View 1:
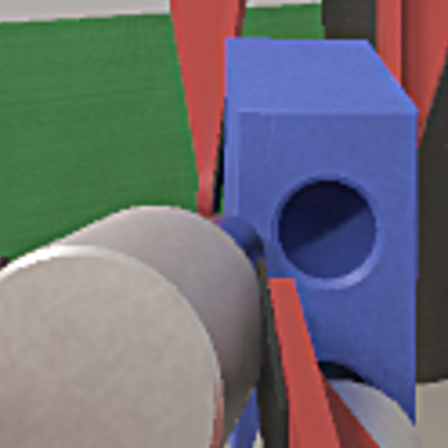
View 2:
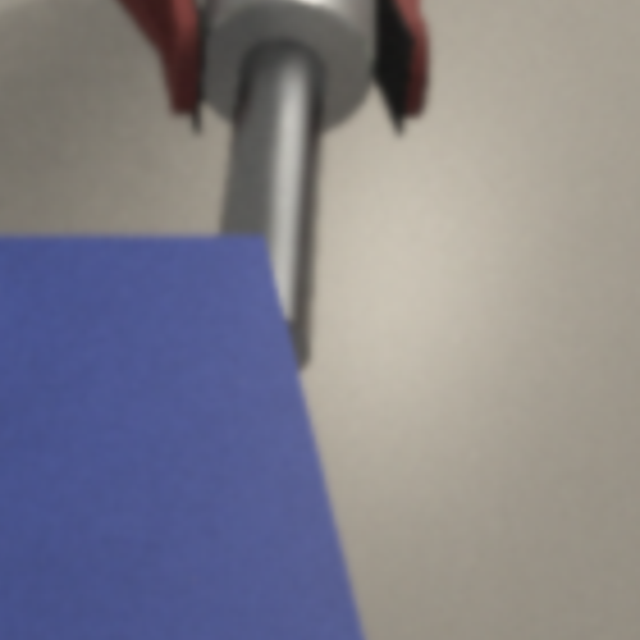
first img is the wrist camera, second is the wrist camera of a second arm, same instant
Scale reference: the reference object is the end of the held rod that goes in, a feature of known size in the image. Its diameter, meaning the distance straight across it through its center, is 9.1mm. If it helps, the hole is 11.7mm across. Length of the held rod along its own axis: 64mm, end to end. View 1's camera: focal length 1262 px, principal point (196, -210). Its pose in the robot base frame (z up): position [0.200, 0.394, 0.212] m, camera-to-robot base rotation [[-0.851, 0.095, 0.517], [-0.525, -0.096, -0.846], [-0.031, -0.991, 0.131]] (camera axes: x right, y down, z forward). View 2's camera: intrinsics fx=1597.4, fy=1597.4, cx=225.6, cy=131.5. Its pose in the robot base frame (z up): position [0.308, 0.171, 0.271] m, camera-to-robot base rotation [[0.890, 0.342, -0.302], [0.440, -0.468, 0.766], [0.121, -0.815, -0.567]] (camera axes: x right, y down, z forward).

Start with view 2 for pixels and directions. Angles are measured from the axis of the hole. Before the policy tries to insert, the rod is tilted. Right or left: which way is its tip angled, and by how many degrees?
Left, 12 degrees
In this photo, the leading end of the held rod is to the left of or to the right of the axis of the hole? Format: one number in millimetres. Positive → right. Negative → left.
11.9
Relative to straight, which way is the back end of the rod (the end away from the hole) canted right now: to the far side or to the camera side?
Camera side
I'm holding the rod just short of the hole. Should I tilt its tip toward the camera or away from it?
Toward the camera.
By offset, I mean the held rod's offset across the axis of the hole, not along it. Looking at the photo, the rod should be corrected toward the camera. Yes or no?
Yes
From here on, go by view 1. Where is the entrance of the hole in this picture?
(328, 232)
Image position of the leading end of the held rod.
(224, 256)
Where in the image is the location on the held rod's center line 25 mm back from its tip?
(185, 295)
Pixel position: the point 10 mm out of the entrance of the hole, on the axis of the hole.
(338, 264)
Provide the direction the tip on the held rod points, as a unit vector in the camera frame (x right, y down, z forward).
[0.17, 0.21, 0.96]
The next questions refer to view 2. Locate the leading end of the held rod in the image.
(257, 349)
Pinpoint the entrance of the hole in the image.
(117, 383)
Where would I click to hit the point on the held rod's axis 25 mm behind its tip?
(275, 158)
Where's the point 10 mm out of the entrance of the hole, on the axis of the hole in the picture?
(111, 312)
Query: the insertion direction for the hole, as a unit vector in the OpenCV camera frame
[0.11, 0.47, -0.88]
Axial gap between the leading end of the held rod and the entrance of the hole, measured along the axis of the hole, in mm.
5.7 mm
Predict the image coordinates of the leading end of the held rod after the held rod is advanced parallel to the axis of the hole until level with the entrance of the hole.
(266, 390)
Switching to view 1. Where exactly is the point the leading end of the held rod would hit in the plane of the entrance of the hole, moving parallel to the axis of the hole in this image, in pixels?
(223, 239)
